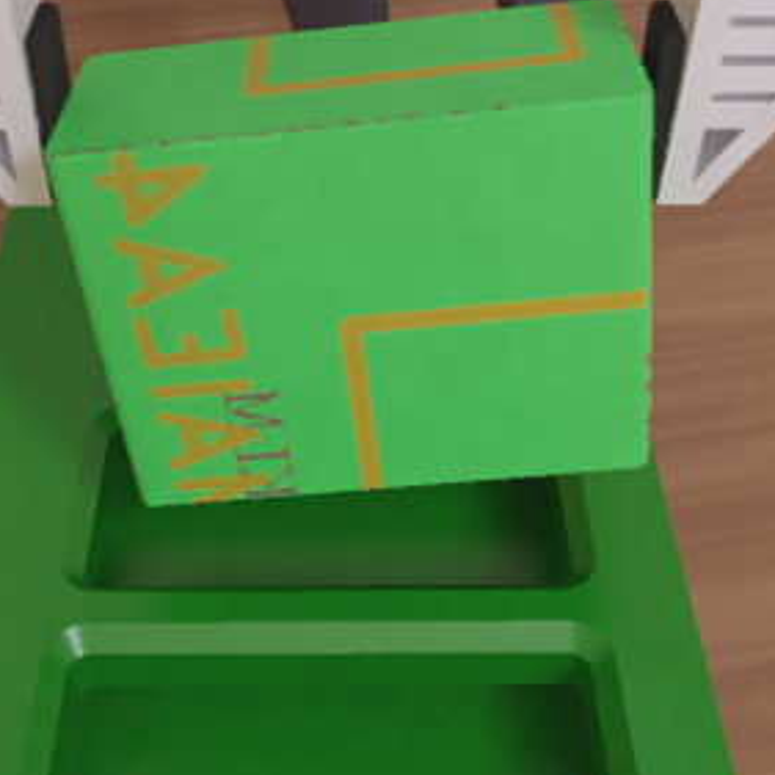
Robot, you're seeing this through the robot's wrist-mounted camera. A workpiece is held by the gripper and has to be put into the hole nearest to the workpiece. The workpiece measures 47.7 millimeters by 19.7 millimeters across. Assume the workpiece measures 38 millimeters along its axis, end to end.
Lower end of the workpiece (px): (389, 418)
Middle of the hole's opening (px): (328, 490)
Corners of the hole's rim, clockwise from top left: (107, 417), (550, 414), (578, 571), (78, 574)
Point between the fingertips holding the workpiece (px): (352, 184)
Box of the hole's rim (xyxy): [78, 414, 578, 574]
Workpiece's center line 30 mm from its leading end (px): (353, 154)
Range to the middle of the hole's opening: 13.4 cm
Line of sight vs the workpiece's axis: 50°
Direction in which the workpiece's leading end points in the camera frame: [0.13, 0.83, 0.54]

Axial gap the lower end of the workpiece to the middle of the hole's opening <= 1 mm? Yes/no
No
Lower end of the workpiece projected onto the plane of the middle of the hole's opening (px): (387, 480)
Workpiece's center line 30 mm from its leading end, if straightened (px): (396, 175)

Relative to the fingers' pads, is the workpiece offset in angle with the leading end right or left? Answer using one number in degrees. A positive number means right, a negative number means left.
7

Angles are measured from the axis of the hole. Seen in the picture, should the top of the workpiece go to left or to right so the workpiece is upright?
right

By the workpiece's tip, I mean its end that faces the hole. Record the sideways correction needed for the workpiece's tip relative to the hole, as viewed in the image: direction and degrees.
Left, 7°

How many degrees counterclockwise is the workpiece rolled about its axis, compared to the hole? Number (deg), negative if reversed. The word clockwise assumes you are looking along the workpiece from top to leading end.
-1

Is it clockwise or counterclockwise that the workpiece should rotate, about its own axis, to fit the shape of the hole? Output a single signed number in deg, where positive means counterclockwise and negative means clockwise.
1

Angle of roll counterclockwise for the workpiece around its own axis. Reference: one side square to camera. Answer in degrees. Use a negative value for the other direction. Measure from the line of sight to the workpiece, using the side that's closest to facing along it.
-4

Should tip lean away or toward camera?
away

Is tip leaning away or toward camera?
toward

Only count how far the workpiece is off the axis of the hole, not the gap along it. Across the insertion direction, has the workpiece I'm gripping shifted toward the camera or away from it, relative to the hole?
It has shifted away from the camera.

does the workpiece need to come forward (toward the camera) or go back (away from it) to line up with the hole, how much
forward, 1.4 mm
